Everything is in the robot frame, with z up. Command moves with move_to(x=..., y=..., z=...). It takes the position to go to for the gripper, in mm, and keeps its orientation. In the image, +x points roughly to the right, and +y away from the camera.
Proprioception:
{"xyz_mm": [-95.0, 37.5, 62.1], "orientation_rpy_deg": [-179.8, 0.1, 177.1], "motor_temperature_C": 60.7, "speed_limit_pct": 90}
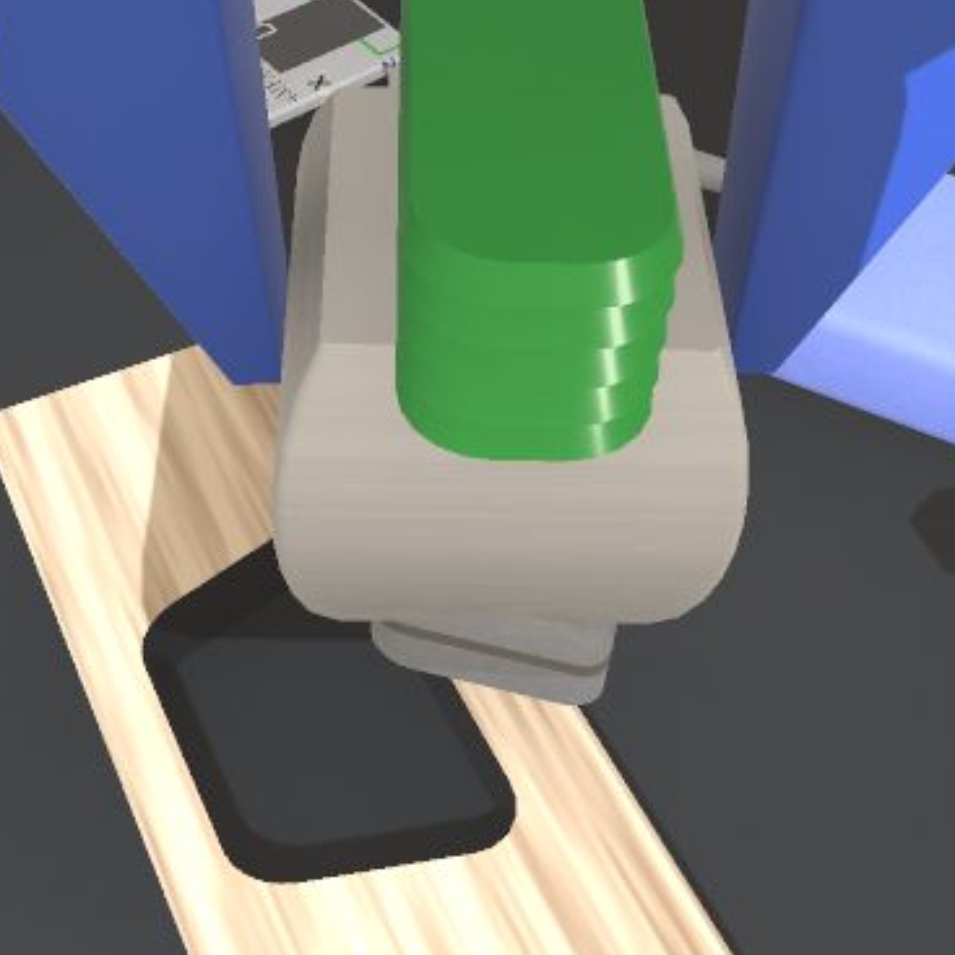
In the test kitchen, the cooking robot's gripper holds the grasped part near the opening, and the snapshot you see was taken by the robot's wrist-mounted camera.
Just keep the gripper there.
move_to(x=-95.0, y=37.5, z=62.1)

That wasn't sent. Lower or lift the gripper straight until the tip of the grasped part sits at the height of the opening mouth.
move_to(x=-95.0, y=37.5, z=59.0)
